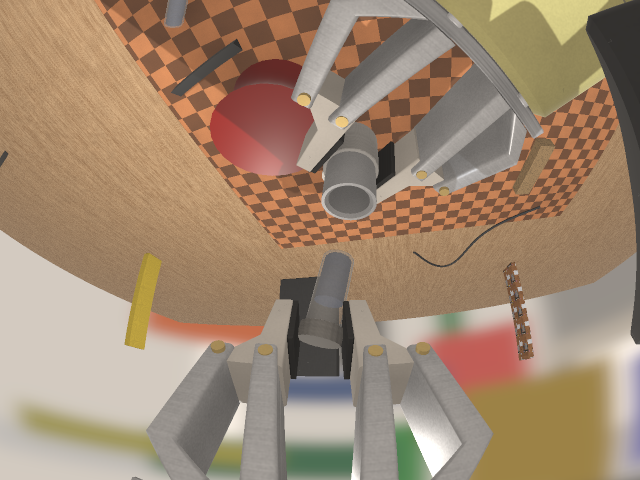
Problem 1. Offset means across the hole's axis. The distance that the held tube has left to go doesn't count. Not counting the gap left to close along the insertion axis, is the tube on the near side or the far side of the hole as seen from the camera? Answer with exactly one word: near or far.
far

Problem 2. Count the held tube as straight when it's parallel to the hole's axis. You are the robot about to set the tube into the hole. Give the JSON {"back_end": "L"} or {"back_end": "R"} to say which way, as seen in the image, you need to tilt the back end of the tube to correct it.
{"back_end": "R"}

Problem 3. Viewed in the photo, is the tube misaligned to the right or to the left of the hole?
Left

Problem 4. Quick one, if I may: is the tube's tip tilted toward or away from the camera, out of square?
Away

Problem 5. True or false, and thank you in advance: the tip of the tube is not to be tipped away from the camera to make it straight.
True

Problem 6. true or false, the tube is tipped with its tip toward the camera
false
